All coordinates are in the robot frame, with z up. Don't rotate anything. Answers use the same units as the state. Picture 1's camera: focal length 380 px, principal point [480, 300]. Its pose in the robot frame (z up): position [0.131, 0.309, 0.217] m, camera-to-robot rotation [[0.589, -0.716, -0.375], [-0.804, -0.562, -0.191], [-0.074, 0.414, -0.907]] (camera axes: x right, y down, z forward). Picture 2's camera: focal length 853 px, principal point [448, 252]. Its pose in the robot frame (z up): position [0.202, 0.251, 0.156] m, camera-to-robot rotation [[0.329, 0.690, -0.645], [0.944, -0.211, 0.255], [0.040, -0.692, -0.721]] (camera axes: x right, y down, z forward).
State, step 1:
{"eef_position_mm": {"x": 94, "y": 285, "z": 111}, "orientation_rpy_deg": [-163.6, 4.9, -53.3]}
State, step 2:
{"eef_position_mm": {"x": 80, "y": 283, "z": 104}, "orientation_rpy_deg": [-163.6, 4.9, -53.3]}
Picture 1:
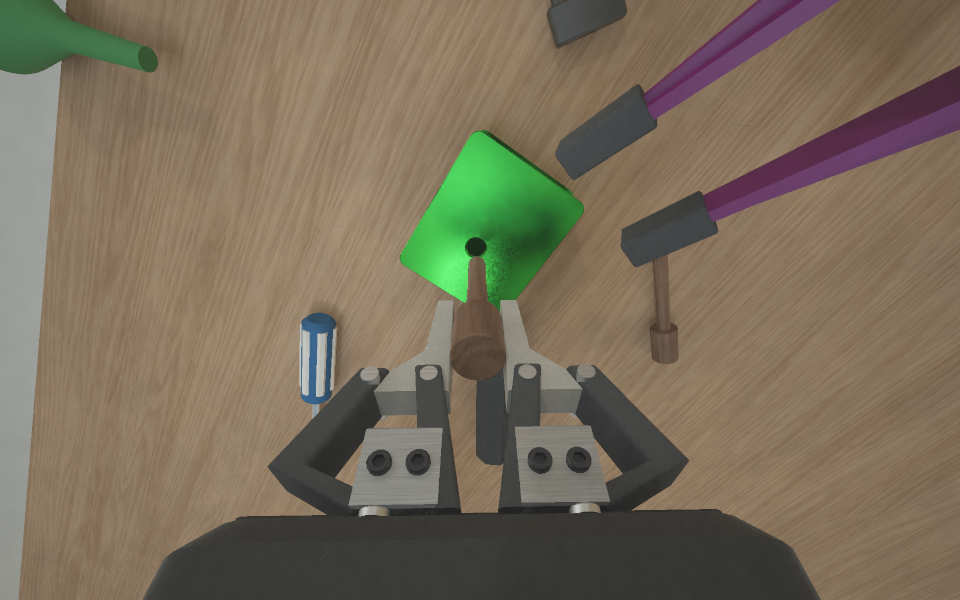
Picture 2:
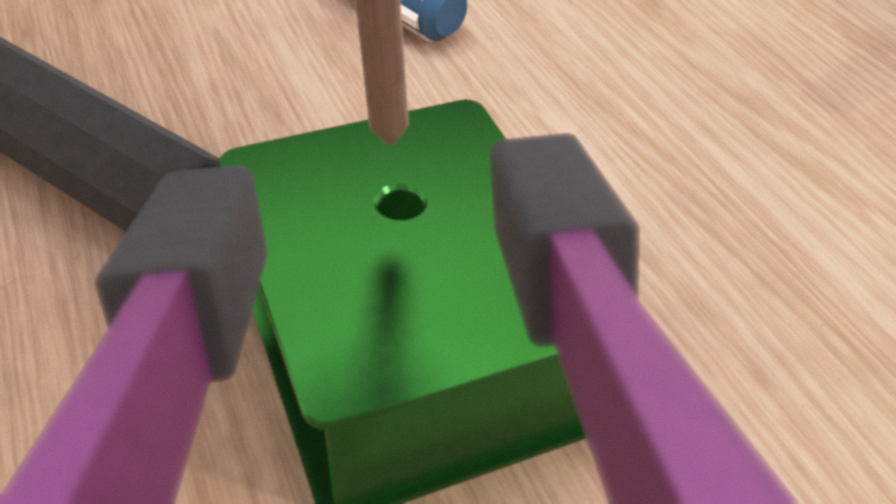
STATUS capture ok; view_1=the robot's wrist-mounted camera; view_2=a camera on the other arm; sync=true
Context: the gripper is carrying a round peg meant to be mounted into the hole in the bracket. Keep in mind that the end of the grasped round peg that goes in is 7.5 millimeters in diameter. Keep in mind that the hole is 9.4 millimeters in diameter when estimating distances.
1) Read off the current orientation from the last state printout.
[-163.6, 4.9, -53.3]

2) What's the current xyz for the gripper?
{"x": 80, "y": 283, "z": 104}

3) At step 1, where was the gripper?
{"x": 94, "y": 285, "z": 111}

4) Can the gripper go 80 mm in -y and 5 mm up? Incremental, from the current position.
{"x": 0, "y": -80, "z": 5}

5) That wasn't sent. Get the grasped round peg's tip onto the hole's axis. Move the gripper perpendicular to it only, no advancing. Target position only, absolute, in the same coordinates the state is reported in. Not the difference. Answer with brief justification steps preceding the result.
Now at {"x": 80, "y": 283, "z": 104}
Move by {"x": 0, "y": 2, "z": 0}
x: 80 + 0 = 80
y: 283 + 2 = 285
z: 104 + 0 = 104
=> {"x": 80, "y": 285, "z": 104}
